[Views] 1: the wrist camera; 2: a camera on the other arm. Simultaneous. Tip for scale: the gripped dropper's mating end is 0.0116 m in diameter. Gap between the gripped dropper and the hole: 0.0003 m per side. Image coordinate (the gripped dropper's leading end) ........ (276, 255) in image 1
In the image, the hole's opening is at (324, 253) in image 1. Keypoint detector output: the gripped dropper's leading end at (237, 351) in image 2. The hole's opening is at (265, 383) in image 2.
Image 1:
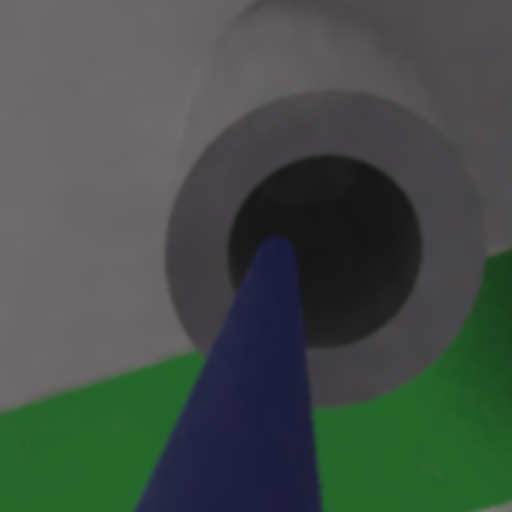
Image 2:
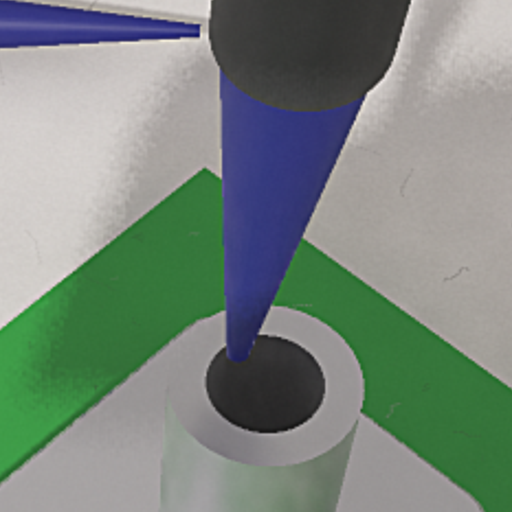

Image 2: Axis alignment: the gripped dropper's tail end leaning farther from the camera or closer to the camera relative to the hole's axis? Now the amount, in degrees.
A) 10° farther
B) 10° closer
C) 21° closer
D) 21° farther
B
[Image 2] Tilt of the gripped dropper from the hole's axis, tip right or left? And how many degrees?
2° left
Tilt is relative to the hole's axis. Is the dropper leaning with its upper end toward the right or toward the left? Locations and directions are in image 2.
Its upper end is leaning toward the right.
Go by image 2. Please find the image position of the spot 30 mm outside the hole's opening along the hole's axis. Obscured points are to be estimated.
(294, 192)
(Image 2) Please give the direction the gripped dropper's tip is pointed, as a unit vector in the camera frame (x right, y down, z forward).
[0.03, 0.36, 0.93]
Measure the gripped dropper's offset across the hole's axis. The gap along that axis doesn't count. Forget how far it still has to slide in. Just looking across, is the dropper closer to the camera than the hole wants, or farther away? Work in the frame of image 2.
closer
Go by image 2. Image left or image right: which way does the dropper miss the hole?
Image left
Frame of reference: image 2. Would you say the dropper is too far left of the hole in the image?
Yes
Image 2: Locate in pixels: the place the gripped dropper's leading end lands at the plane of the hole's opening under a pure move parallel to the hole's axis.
(233, 386)
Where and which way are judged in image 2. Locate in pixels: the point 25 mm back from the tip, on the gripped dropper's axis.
(263, 227)
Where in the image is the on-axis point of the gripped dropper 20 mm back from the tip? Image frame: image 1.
(253, 385)
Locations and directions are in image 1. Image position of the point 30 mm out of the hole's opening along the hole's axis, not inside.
(343, 366)
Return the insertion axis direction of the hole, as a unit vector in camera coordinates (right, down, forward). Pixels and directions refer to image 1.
[0.12, -0.40, 0.91]
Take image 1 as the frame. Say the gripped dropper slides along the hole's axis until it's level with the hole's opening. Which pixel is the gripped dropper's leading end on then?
(274, 235)
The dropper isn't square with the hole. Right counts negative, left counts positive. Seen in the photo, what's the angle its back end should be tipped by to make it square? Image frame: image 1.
-4°
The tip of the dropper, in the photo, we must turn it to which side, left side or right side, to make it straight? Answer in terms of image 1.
left
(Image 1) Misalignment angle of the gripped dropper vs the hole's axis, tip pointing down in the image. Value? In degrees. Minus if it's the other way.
-9
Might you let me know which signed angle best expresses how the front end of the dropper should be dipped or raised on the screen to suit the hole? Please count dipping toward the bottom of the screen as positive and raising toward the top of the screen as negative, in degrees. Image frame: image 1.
+9°
